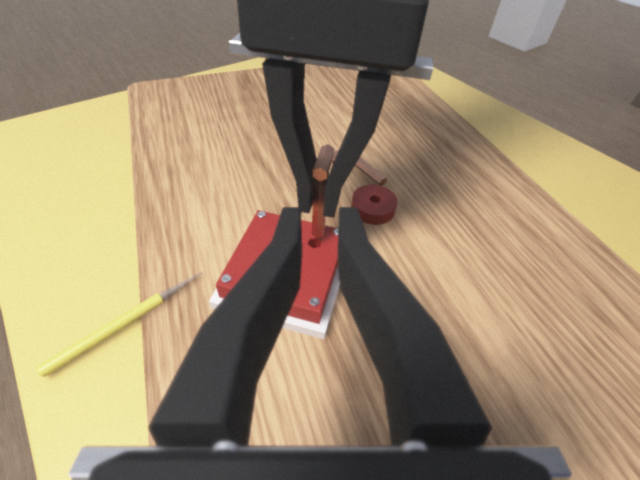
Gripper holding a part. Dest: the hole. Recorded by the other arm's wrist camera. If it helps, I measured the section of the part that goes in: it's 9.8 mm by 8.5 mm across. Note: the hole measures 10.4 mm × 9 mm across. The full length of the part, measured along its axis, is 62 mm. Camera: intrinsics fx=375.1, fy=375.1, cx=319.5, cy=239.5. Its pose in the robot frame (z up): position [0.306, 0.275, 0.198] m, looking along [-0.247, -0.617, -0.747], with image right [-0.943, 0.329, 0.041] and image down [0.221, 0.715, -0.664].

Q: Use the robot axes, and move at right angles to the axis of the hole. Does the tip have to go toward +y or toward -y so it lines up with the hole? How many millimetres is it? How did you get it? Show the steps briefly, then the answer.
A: Move to the right ≈ -1.9 mm, along [-0.93, 0.36, 0.00]
Move away from the viewer ≈ -2.5 mm, along [-0.36, -0.93, 0.00]
y: -1.9 × 0.36 + -2.5 × -0.93 = 1.6 mm
Final answer: 1.6 mm +y

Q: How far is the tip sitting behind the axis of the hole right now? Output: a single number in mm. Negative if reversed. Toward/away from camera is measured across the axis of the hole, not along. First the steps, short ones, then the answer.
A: Tip at (318, 233), hole at (315, 242)
Gap along the axis ≈ 7.1 mm
Pushed straight in, it lands at (317, 240)
Its miss has a component of 2.5 px away from the viewer
Scale that way ≈ 1.03 px/mm
Offset = 2.5 / 1.03 = 2.4 mm
Final answer: 2.4

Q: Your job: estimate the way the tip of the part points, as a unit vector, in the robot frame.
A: [0.00, 0.00, -1.00]

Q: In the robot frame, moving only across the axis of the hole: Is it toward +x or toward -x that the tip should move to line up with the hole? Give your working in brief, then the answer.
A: Move to the right ≈ -1.9 mm, along [-0.93, 0.36, 0.00]
Move away from the viewer ≈ -2.5 mm, along [-0.36, -0.93, 0.00]
x: -1.9 × -0.93 + -2.5 × -0.36 = 2.7 mm
Final answer: +x

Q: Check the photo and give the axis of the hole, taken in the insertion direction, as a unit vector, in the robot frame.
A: [0.00, 0.00, -1.00]
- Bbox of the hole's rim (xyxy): [308, 237, 321, 247]
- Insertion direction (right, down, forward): [-0.04, 0.66, 0.75]
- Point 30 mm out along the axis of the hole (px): (316, 212)
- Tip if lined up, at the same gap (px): (315, 235)
